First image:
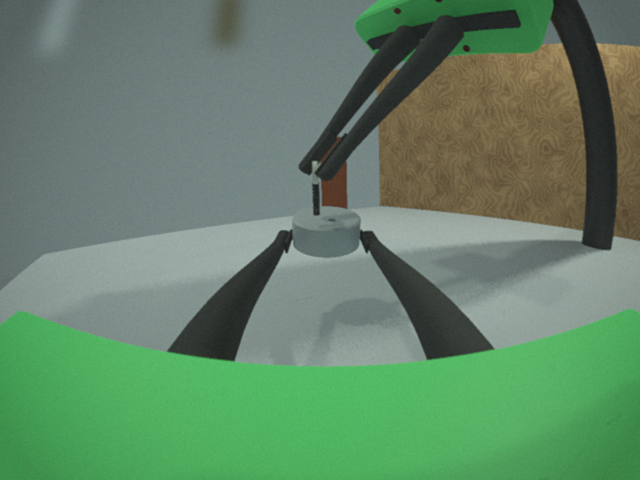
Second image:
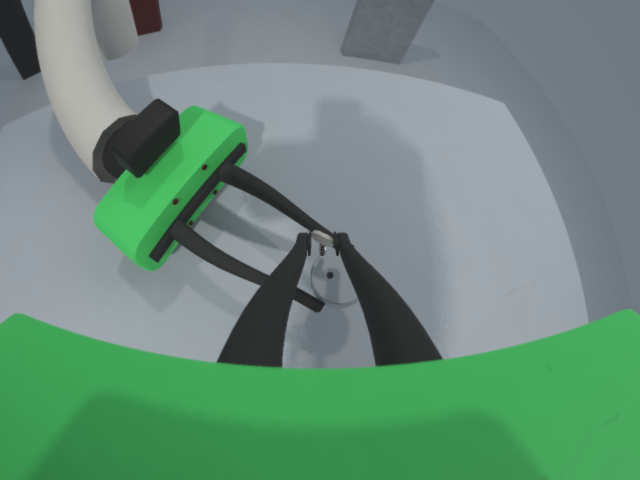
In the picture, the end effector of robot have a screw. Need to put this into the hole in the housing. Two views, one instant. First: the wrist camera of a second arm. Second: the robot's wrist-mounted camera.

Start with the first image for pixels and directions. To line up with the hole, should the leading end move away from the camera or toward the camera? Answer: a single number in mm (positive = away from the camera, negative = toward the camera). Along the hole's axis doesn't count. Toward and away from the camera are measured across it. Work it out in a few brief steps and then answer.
The first image: leading end at (316,214), hole at (332,219)
The second image: leading end at (322,253), hole at (329,275)
Let g be the gap along the axis, d the offset away from the first image's camera, and s the offset to the right in the first image
s ≈ -8.4 mm
In the first image it looks 2.5 mm out along the axis: 0.94 g + 0.35 d + 0.01 s = 2.5
In the second image it looks -6.9 mm across the axis (right is positive): 0.94 d - 0.35 s = -6.9
Solving: g = 6.6 mm, d = -10.5 mm
Answer: 10.5
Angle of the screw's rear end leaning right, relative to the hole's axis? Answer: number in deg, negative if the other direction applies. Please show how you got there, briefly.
Leading end at (316,214)
20 mm back along its center line: (315,175)
If it were straight, that would be at (316,175)
The difference has a component of 1.0 px left
At about 2.11 px/mm, that's 1.0 / 2.11 = 0.5 mm
Its rear end leans asin(0.5 / 20) = 1° that way, so its leading end points right
Answer: -1
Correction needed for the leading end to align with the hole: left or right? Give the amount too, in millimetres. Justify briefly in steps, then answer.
Leading end at (316,214), hole at (332,219)
Gap along the axis ≈ 6.6 mm
Pushed straight in, it lands at (316,226)
Its miss has a component of 16.1 px left
Scale that way ≈ 1.91 px/mm
Offset = 16.1 / 1.91 = 8.4 mm
Answer: 8.4 mm right
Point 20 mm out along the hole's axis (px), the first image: (333,183)
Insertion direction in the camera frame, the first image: [0.00, 0.91, 0.41]
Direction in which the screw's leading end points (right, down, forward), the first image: [0.02, 0.90, 0.43]
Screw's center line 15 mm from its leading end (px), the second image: (322,243)
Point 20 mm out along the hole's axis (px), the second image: (331,265)
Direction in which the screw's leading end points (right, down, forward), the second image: [0.00, 0.44, 0.90]
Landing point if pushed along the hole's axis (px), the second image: (322,257)
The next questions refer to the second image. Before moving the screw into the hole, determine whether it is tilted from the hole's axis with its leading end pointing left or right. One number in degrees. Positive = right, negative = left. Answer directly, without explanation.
0
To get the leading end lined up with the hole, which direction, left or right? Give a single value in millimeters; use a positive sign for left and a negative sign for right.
-6.2
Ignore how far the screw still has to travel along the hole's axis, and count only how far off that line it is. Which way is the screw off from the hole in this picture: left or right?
left
